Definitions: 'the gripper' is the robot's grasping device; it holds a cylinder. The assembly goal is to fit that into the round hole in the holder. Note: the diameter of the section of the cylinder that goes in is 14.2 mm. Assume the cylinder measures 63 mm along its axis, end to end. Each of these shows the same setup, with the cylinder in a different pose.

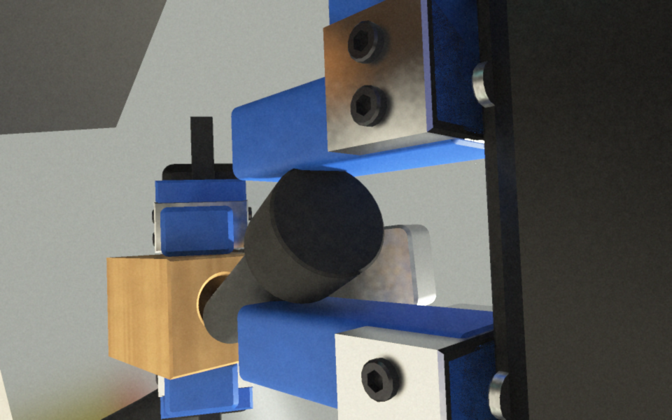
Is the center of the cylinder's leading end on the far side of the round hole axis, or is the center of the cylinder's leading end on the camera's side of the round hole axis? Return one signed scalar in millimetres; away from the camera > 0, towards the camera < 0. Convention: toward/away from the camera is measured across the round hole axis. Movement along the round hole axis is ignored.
-1

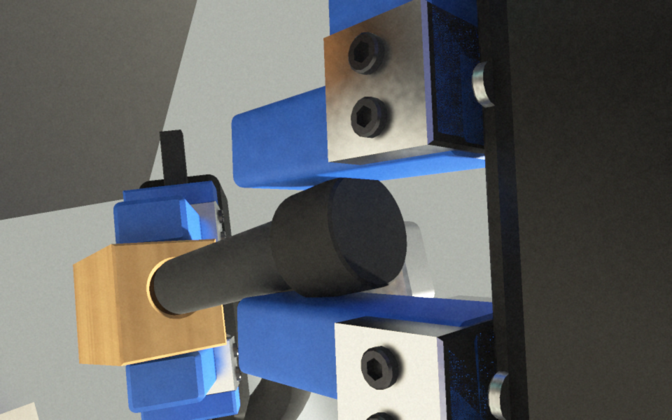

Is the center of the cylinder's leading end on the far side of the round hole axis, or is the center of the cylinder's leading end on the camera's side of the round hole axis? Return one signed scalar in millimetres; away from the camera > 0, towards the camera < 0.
-3

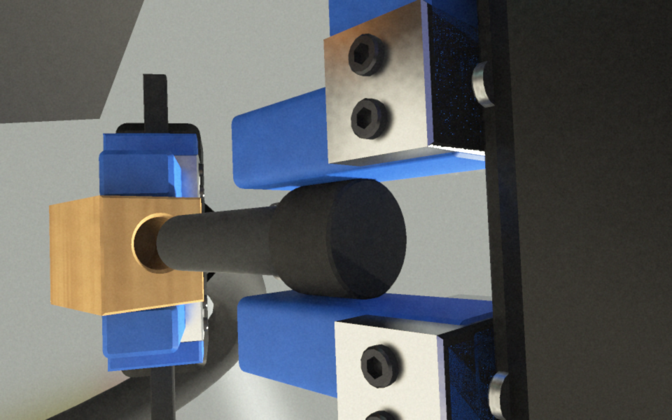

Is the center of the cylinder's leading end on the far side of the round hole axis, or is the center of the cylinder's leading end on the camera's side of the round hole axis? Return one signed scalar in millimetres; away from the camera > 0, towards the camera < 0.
0

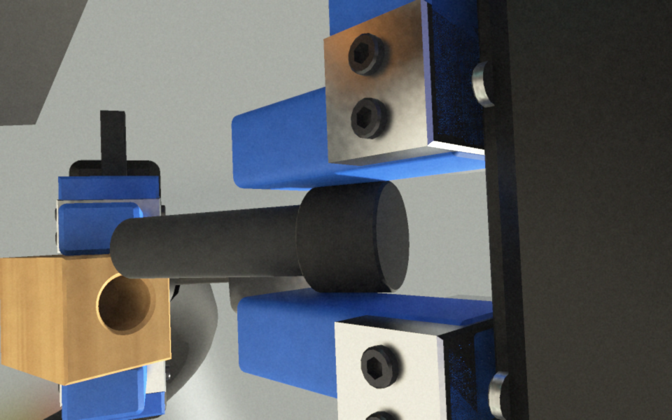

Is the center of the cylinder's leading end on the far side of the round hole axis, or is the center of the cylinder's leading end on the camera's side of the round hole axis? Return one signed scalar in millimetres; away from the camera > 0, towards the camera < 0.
-8

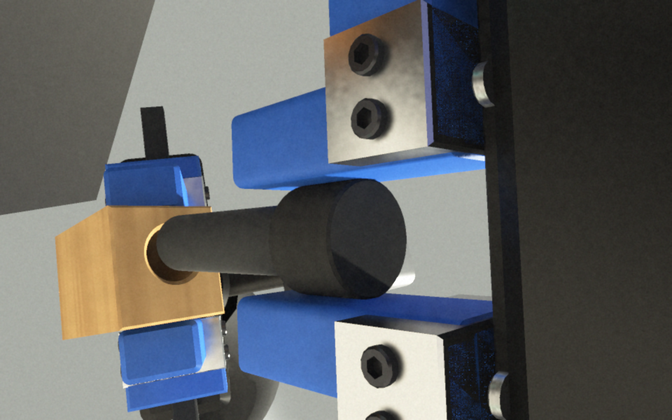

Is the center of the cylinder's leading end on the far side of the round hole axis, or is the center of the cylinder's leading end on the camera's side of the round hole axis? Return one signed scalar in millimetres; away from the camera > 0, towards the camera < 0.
1

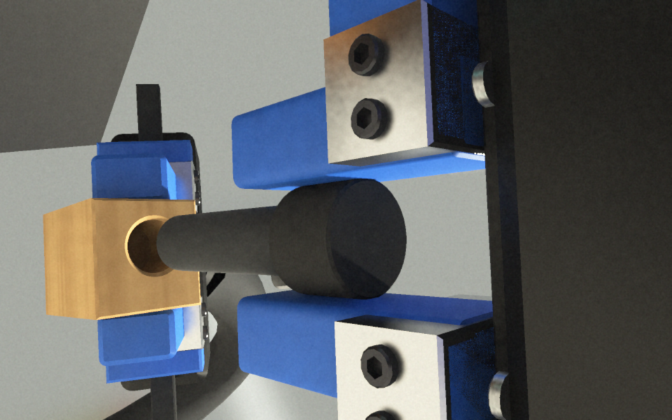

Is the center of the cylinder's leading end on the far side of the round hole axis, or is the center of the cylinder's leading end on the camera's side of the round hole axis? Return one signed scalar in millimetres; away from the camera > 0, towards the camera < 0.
2

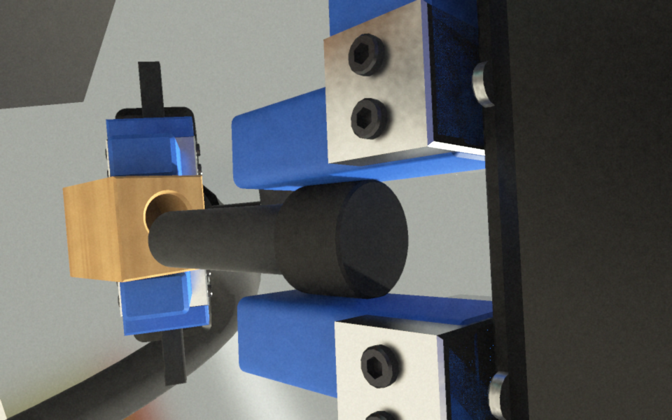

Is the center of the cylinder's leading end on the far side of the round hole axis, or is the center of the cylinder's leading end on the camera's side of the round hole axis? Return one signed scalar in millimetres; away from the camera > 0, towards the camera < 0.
-13
